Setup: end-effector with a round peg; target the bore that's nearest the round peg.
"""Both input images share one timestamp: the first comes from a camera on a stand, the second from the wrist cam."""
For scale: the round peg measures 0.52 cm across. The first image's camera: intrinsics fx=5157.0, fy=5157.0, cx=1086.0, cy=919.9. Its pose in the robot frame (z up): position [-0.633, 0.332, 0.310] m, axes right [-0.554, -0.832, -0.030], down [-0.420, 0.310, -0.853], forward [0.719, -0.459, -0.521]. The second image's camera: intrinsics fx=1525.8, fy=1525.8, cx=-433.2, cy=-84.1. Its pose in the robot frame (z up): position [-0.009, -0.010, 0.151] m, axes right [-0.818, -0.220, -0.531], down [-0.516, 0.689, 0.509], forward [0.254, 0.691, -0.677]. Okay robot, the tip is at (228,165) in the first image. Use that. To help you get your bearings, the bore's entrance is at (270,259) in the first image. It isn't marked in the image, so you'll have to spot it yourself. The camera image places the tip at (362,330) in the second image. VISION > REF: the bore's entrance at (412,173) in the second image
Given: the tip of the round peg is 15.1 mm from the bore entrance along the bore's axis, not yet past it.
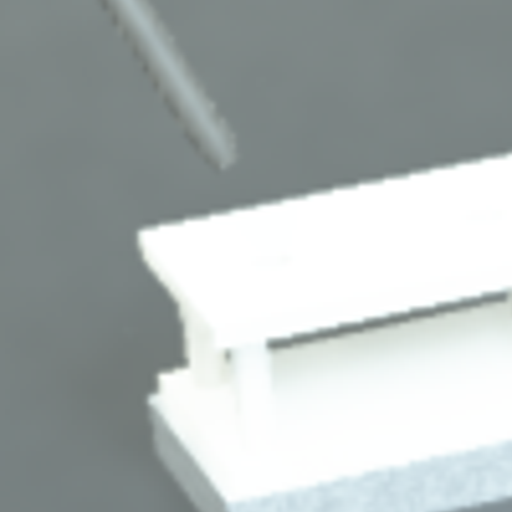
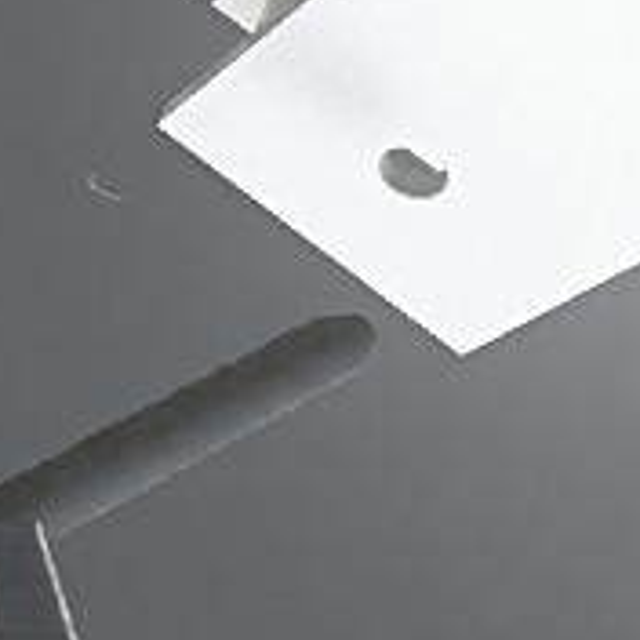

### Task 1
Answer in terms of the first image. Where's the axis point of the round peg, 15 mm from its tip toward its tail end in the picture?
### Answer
(164,65)
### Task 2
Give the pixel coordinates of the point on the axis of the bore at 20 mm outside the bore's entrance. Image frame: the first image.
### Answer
(253,118)
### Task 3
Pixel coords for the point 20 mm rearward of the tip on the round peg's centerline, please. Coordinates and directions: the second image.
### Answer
(167,434)
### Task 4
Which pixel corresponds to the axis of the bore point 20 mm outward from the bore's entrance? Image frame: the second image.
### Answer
(372,332)
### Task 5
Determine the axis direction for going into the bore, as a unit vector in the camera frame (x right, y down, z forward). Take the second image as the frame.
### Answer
[0.53, -0.51, 0.68]
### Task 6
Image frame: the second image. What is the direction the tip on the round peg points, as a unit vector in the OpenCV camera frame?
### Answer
[0.90, -0.35, 0.26]
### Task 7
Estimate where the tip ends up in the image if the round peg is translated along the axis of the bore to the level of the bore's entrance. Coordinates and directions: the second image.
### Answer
(392,212)
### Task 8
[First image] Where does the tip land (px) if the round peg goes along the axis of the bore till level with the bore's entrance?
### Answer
(241,272)
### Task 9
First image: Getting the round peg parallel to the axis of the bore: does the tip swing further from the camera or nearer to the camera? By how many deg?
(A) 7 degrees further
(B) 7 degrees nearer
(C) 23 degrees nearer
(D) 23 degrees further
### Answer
D
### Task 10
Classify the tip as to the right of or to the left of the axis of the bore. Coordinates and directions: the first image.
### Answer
Left
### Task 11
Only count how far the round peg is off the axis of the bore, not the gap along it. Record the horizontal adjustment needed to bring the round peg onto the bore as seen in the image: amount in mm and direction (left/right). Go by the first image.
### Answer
4 mm right
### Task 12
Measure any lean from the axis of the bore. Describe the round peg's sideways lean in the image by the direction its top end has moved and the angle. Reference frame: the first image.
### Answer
Left, 26°
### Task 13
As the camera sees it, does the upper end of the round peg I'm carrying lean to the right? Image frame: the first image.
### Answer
No
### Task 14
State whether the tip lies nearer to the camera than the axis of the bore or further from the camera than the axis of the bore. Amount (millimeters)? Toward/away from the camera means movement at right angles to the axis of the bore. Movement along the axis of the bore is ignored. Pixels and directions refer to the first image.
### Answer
Nearer, 3 mm
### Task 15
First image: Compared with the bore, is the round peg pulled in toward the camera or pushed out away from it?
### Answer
Pulled in
